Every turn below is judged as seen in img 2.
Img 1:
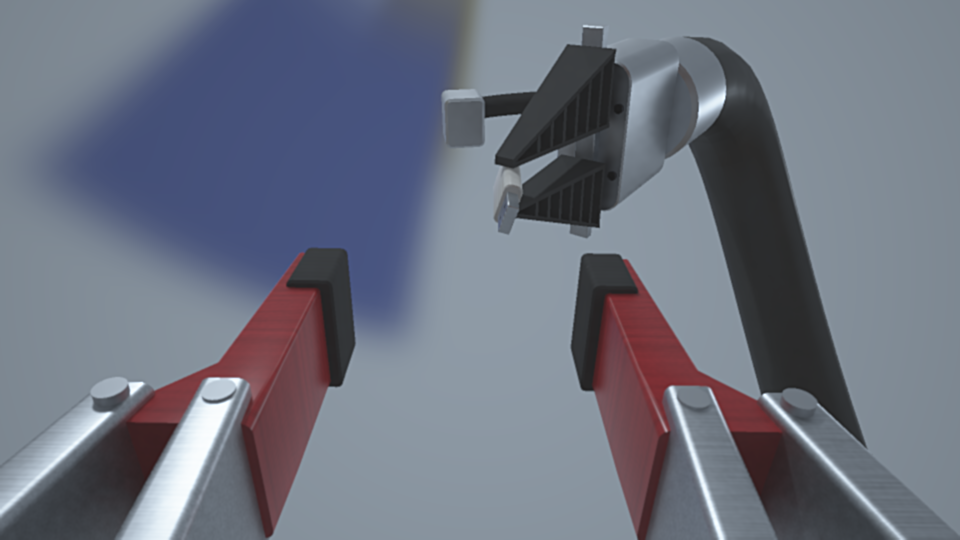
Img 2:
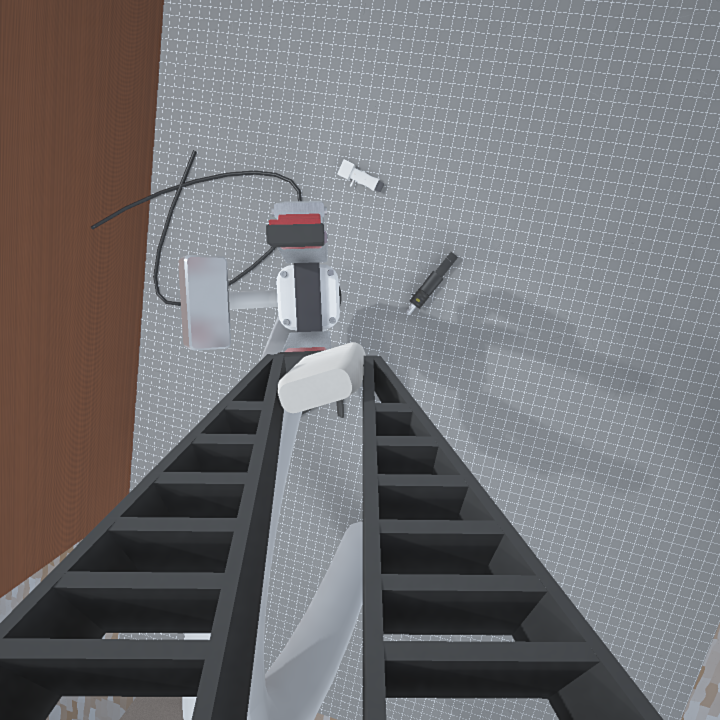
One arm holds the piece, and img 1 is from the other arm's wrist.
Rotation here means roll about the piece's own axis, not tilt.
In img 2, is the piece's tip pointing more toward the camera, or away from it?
Away
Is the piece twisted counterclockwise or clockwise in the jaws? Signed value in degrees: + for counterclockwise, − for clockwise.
18
